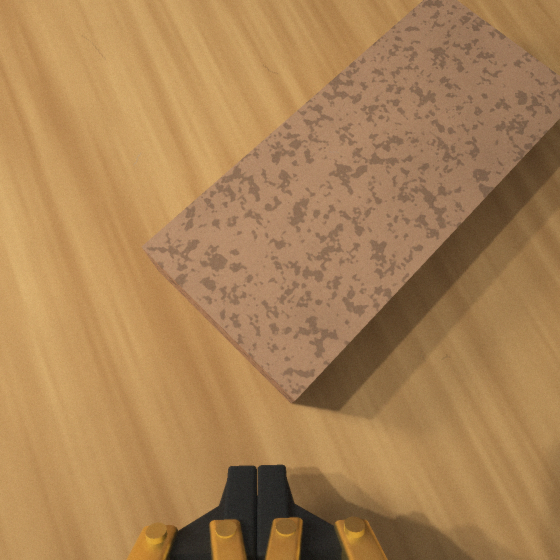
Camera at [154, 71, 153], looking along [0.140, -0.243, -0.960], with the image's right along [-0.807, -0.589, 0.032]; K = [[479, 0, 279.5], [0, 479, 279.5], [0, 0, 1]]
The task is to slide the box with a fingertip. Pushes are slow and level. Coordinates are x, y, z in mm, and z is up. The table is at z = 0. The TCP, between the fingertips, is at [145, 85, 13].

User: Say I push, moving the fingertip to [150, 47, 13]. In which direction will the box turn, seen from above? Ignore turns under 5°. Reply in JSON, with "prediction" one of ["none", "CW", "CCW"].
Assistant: {"prediction": "none"}

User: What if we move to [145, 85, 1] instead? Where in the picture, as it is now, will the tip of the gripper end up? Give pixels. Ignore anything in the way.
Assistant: [257, 479]
